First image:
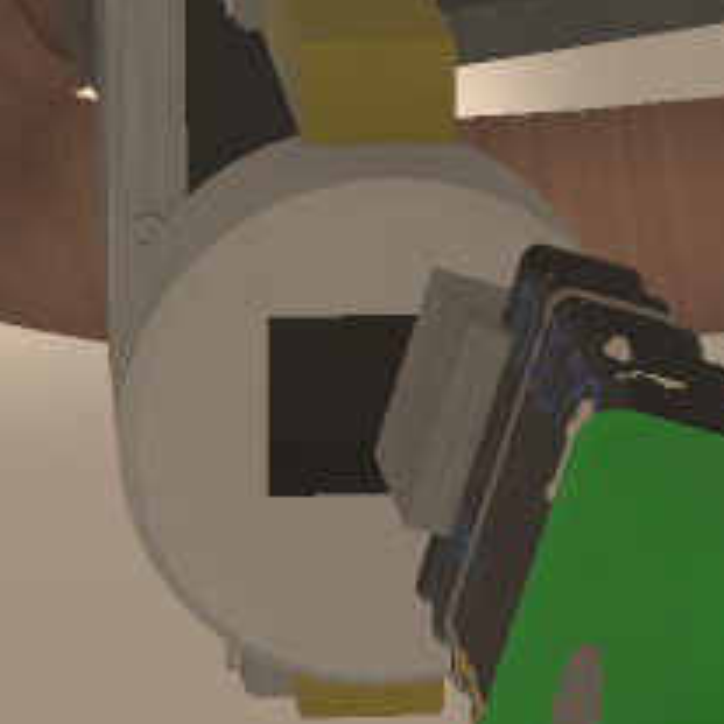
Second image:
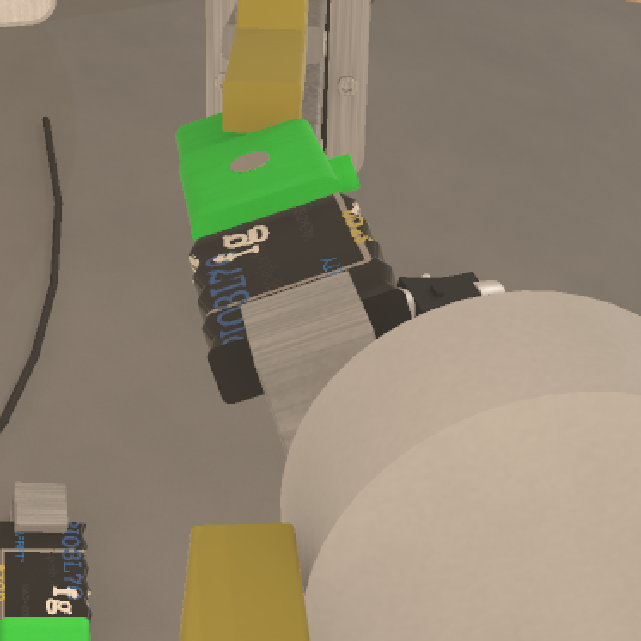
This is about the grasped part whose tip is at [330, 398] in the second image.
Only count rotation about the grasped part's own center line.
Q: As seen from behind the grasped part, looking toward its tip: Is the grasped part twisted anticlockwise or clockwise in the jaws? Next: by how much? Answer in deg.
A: 17 degrees clockwise
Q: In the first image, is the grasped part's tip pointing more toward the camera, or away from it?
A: Away
